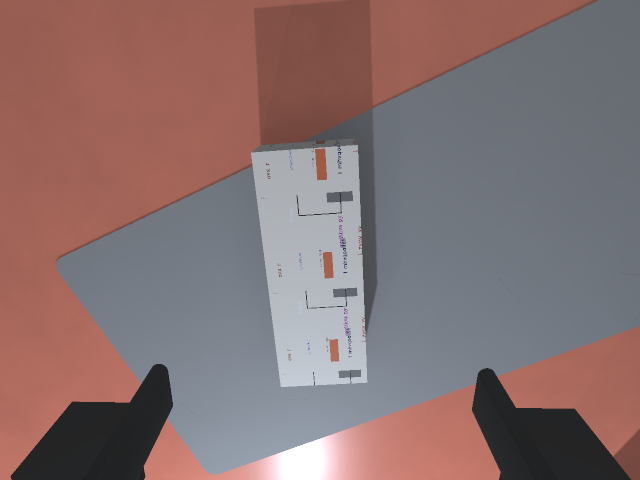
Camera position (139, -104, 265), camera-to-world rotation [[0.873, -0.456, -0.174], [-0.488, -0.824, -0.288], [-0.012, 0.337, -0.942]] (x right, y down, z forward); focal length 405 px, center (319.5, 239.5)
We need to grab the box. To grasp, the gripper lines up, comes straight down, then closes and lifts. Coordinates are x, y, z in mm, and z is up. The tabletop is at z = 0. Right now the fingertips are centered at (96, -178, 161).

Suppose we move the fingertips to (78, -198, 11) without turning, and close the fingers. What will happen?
It's held firmly, and lifts cleanly.

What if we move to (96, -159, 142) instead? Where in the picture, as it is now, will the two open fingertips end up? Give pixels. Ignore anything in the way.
(158, 307) and (432, 311)

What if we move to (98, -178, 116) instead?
(213, 310) and (439, 313)
